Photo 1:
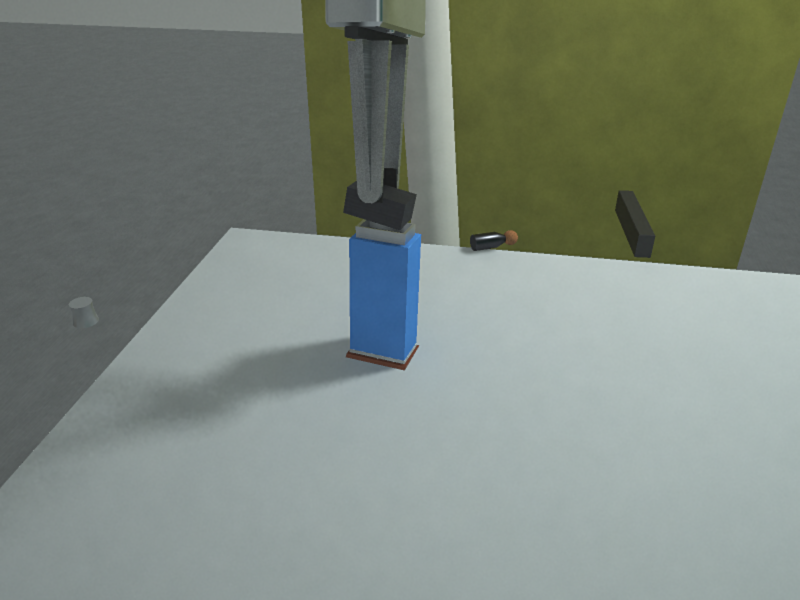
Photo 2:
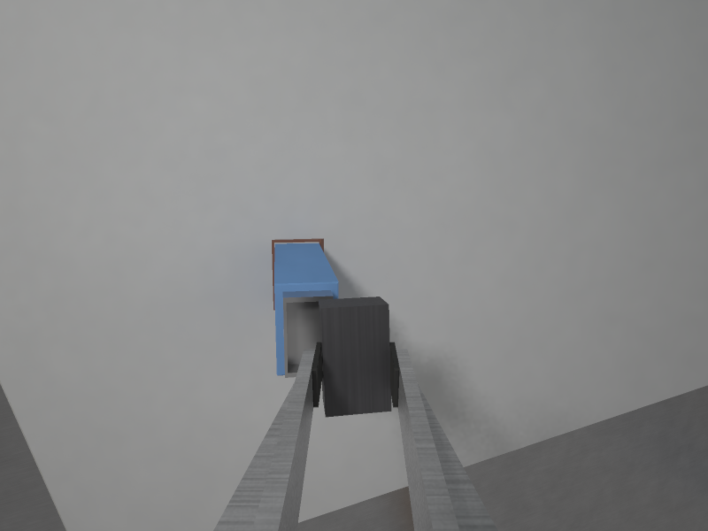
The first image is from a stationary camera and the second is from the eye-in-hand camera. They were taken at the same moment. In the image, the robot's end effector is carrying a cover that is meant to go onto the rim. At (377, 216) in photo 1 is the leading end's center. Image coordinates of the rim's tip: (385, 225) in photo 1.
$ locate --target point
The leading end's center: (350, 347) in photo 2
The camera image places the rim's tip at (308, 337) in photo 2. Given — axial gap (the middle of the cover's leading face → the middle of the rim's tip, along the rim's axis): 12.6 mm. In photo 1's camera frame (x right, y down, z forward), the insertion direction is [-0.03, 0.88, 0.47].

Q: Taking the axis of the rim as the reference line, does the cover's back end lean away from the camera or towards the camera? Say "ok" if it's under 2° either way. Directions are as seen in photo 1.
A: ok
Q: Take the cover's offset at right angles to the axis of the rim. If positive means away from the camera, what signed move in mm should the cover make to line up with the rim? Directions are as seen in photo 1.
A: +15 mm
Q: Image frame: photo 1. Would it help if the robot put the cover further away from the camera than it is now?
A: Yes
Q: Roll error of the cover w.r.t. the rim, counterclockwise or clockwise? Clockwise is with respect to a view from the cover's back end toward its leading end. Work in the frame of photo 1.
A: counterclockwise
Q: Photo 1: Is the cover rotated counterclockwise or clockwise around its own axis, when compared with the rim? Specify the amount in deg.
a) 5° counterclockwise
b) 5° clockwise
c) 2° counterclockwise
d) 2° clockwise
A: c
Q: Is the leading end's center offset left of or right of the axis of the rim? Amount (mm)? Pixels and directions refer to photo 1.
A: left, 6 mm
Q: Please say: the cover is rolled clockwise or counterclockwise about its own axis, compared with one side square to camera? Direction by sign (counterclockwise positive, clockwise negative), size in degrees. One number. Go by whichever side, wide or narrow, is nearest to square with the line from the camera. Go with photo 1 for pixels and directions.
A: -16
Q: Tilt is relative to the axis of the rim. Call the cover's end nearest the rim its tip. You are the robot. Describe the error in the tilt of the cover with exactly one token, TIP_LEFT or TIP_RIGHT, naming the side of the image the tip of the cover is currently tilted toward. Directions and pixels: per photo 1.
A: TIP_LEFT
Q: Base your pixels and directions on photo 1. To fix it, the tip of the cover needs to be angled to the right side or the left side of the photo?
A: It needs to be angled to the right side.
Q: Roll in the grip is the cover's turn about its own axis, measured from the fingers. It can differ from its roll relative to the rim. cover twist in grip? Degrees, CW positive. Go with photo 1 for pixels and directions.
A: -2°
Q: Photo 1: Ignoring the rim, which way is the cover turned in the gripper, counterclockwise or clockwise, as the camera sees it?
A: It's turned counterclockwise in the gripper.
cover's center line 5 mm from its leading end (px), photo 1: (379, 209)
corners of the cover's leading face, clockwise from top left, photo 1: (343, 212), (356, 202), (411, 219), (400, 230)
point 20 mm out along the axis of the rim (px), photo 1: (386, 198)
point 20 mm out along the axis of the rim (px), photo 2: (312, 358)
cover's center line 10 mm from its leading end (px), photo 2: (354, 354)
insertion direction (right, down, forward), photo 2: [-0.18, -0.25, 0.95]
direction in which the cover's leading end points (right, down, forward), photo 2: [-0.13, -0.10, 0.99]
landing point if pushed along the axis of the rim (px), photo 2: (346, 335)
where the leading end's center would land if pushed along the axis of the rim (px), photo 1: (377, 233)
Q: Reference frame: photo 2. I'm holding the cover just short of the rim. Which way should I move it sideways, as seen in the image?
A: Left.
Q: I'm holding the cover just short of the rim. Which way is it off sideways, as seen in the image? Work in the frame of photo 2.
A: Right.
